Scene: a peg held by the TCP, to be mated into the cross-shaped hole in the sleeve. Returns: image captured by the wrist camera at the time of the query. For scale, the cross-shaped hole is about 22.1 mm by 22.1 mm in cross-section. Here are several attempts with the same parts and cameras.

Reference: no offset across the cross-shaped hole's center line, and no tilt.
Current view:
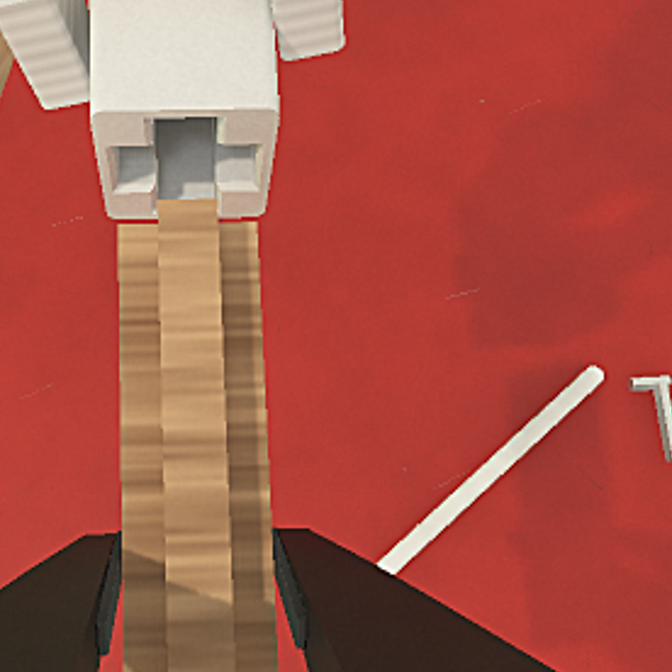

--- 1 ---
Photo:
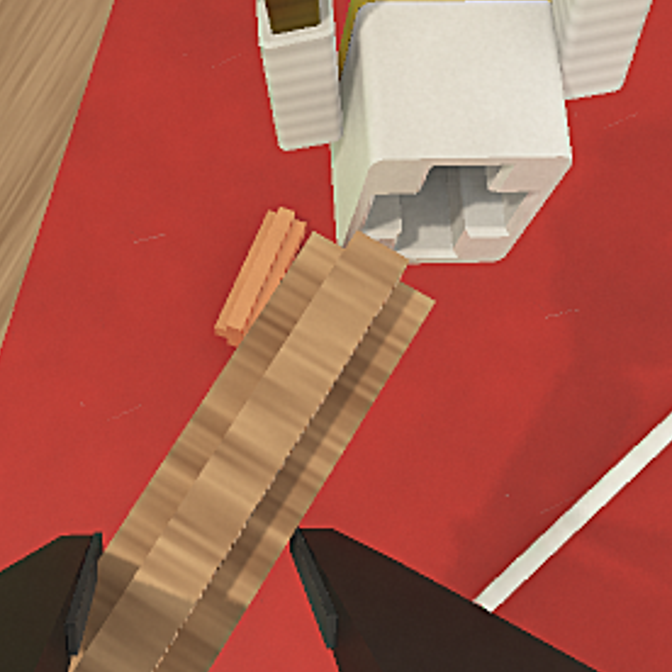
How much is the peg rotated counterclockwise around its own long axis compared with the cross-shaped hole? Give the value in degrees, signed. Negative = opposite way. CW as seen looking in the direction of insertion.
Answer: 0

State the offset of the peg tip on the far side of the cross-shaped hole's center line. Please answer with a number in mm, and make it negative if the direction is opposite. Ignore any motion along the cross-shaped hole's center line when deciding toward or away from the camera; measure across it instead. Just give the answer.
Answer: 2.5

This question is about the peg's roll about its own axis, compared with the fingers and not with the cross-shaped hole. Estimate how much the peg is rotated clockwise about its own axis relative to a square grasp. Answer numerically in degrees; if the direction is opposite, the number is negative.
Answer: 0

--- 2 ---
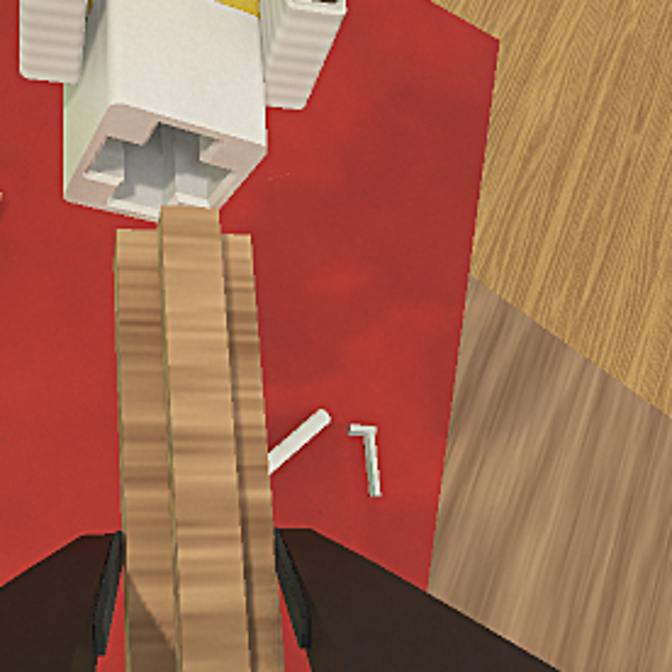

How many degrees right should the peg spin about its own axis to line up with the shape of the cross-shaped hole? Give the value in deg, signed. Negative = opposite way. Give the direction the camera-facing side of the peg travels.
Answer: 17

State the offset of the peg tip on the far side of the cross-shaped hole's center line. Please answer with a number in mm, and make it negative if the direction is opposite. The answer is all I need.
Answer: -5.7

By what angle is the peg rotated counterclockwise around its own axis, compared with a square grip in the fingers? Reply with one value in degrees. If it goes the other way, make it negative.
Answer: -8

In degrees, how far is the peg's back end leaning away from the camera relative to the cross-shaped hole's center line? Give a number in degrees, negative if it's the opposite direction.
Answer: -4

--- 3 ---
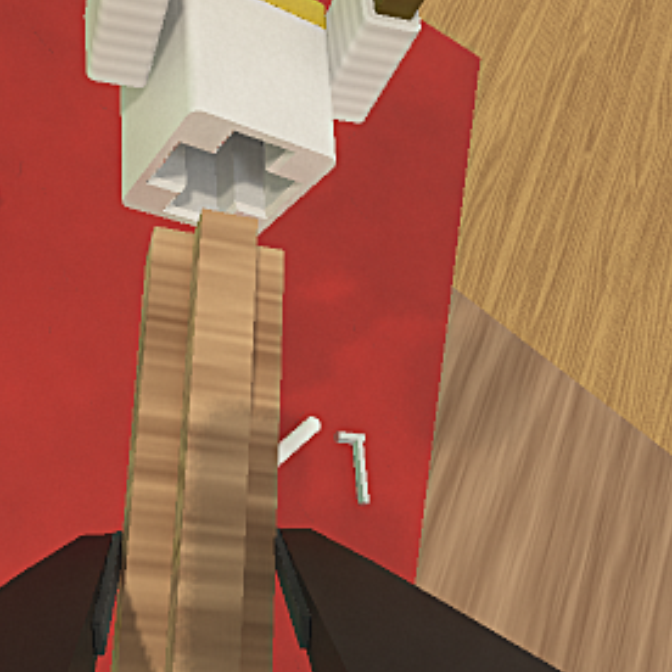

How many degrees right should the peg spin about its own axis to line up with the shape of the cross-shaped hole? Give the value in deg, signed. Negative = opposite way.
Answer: 17

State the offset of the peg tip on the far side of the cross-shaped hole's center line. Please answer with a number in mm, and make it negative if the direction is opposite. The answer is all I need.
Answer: -3.1

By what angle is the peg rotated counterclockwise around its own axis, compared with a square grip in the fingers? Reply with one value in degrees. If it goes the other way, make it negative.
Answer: -12

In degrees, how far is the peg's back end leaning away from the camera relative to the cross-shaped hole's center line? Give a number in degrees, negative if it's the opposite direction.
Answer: -6

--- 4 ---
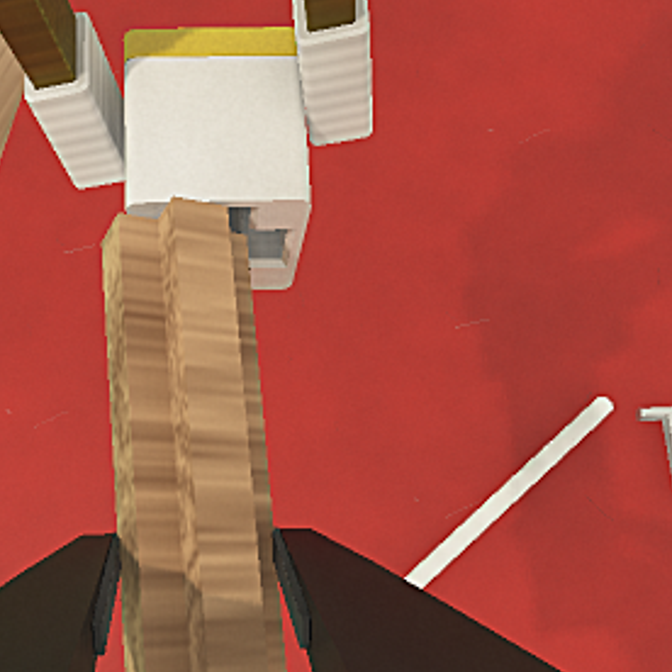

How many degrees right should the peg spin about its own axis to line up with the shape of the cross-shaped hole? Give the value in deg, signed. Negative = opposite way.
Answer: -23

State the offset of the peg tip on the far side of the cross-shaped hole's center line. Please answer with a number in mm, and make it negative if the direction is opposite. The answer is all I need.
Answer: -5.0

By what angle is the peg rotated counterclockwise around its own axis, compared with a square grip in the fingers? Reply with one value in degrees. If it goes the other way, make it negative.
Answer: -23

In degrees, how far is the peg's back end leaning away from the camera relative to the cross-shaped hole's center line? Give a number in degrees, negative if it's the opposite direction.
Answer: 0

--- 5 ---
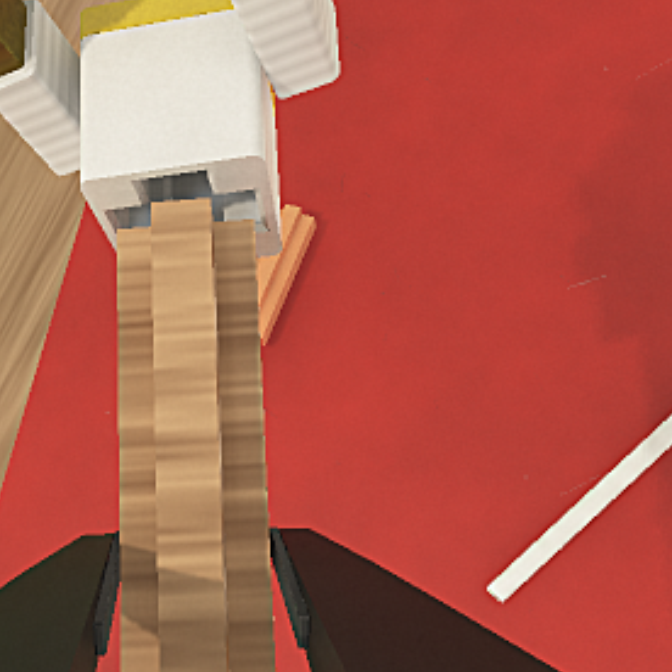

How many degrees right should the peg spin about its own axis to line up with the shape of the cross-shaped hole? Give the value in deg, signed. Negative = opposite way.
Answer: -6

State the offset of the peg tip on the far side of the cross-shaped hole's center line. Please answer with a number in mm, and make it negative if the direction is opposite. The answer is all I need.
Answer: -0.6

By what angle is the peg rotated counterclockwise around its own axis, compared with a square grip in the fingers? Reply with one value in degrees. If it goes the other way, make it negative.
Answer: 6

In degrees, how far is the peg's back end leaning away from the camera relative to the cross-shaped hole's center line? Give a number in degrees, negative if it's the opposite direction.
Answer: 0

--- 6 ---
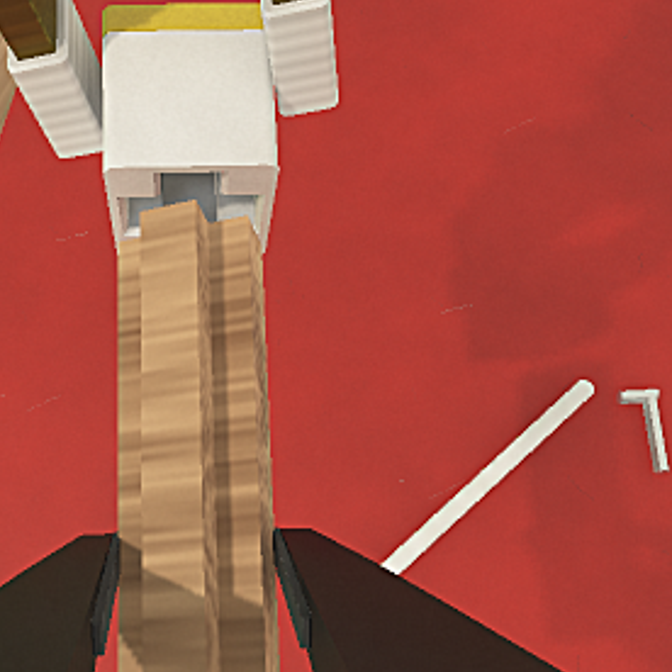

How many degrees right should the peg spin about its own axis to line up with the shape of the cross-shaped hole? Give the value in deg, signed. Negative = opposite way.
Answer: 19

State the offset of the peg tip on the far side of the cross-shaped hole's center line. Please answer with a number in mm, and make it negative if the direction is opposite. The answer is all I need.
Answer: -8.6

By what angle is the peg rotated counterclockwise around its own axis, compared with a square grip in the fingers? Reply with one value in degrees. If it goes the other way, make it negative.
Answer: 19

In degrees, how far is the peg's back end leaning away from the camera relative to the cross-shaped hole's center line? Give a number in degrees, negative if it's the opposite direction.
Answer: -2

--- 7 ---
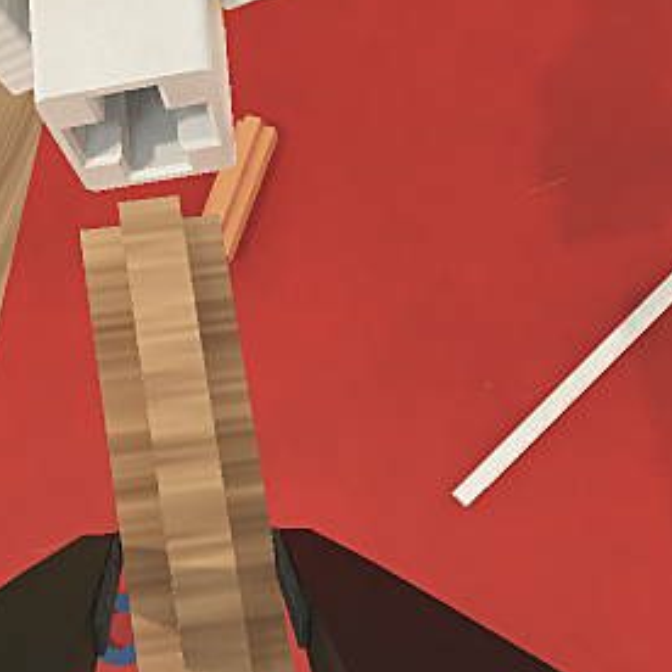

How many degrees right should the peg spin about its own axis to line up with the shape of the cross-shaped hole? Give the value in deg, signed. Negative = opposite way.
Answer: -12

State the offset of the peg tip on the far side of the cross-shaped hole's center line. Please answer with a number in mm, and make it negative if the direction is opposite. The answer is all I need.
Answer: -4.9

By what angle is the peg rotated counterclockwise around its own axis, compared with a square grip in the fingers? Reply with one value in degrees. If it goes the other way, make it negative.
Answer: -1

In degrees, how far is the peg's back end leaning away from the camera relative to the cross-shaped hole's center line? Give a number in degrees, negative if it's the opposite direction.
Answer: -3
